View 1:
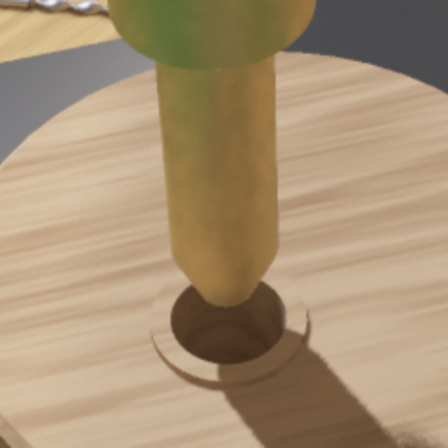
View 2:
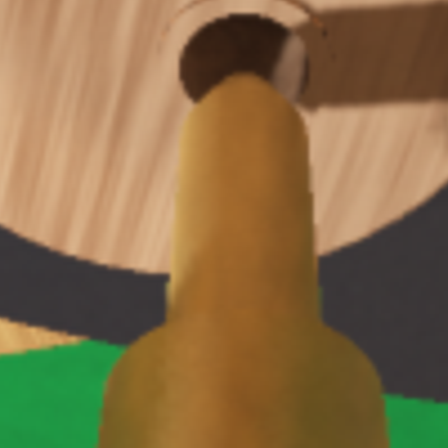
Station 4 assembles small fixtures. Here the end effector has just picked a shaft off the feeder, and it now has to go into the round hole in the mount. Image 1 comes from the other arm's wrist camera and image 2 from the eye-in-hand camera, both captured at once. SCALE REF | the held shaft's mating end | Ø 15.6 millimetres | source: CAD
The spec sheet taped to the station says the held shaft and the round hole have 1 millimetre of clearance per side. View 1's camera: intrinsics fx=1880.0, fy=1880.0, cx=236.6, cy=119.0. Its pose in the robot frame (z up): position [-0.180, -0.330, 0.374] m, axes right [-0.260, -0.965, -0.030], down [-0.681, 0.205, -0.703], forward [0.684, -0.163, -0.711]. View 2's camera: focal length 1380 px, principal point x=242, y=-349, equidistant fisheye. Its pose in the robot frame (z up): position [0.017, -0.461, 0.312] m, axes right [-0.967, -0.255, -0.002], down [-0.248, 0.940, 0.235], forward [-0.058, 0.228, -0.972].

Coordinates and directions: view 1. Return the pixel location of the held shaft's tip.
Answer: x=226, y=285
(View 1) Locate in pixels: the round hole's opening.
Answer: x=228, y=317
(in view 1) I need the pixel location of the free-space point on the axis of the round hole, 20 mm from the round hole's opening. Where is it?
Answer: x=223, y=229
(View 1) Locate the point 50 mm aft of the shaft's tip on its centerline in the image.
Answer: x=213, y=35
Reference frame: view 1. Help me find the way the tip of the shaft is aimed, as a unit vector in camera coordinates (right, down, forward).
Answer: [0.03, 0.70, 0.71]
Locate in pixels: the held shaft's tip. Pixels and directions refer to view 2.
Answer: x=244, y=100
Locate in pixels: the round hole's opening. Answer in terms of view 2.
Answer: x=244, y=70
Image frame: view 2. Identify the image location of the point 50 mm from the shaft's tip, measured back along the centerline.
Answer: x=243, y=365
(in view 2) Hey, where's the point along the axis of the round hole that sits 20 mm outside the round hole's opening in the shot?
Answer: x=244, y=154
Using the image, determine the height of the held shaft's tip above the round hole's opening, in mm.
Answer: 8 mm
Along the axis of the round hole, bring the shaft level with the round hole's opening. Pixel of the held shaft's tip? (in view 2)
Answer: x=244, y=70
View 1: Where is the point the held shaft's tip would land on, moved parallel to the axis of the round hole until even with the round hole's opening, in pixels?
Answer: x=228, y=317
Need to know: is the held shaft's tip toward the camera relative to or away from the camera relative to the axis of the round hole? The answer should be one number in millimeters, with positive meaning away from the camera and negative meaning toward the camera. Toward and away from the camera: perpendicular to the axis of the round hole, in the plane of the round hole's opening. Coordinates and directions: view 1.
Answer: 0
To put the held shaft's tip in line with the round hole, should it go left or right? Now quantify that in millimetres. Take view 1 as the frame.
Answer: 0 mm
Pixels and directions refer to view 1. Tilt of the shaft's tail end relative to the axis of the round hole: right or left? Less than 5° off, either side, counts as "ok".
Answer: ok
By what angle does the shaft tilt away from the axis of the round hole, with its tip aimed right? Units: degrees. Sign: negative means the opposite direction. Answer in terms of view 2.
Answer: 0.0
